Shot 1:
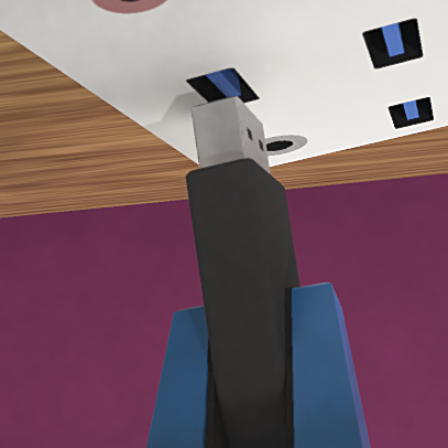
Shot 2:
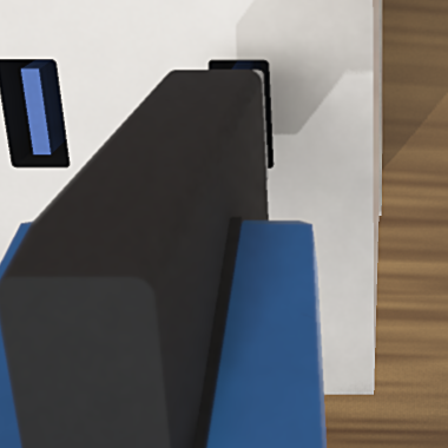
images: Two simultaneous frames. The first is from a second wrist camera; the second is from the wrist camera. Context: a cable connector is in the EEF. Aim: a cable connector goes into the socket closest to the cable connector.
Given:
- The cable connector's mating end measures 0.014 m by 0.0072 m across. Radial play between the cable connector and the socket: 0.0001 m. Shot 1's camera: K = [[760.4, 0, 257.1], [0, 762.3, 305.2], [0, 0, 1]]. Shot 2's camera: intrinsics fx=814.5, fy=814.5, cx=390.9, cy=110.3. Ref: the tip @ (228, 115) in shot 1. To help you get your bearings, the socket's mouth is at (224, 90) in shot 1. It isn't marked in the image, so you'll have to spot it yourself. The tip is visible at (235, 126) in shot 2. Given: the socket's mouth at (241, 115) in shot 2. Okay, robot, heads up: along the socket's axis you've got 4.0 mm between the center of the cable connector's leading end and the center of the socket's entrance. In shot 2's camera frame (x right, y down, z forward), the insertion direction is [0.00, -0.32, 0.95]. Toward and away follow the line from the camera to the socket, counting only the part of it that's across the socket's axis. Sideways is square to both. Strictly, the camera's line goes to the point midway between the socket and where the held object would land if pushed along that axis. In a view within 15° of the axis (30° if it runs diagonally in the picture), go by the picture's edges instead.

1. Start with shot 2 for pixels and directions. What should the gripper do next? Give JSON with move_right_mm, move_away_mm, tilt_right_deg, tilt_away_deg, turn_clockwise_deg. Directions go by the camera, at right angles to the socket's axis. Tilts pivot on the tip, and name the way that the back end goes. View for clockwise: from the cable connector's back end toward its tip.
{"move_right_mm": 0.0, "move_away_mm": 0.0, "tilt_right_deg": 0, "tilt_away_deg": 0, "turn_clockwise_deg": 0}
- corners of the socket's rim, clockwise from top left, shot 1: (184, 80), (233, 66), (260, 99), (216, 110)
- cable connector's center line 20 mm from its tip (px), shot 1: (247, 245)
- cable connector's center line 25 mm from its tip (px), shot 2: (187, 221)
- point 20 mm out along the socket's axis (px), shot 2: (207, 180)
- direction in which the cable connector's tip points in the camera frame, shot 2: [-0.01, -0.32, 0.95]
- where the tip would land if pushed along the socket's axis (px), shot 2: (241, 115)
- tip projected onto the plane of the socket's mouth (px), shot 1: (224, 90)
